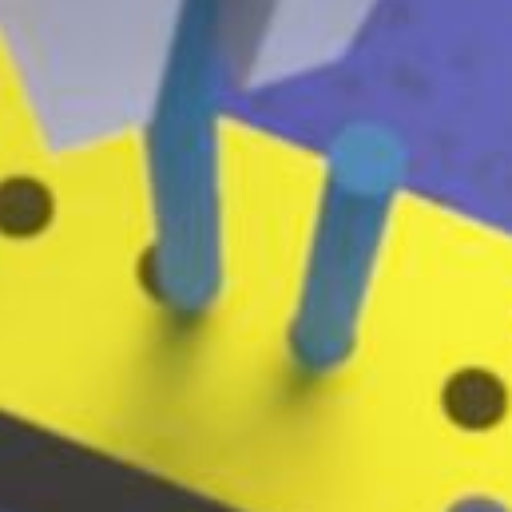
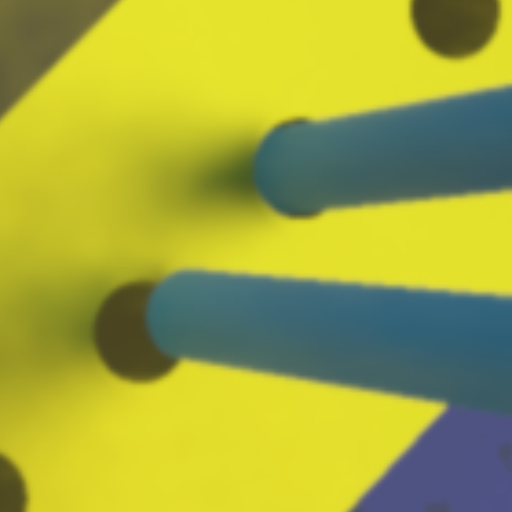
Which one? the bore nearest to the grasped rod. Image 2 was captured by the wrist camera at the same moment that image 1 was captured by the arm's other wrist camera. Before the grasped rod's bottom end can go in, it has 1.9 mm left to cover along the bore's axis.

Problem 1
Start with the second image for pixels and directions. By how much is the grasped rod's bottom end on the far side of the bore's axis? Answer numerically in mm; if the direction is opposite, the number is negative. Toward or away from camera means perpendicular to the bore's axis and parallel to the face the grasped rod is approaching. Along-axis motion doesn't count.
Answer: 2
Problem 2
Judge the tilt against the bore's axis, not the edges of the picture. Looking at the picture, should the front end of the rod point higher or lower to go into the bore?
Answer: lower
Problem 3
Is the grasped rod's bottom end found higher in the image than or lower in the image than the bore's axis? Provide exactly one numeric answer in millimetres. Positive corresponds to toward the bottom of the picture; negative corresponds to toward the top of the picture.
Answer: -1
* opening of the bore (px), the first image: [170, 270]
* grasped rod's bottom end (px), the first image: [192, 279]
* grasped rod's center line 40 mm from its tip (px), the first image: [174, 49]
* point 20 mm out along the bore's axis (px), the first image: [175, 162]
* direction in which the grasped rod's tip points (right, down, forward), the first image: [0.00, 0.19, 0.98]
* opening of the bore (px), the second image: [141, 332]
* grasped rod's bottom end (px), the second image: [189, 314]
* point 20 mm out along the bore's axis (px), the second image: [313, 332]
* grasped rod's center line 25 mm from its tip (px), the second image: [435, 345]
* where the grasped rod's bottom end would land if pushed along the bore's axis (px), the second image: [175, 314]
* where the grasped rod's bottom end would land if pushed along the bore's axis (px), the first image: [191, 288]
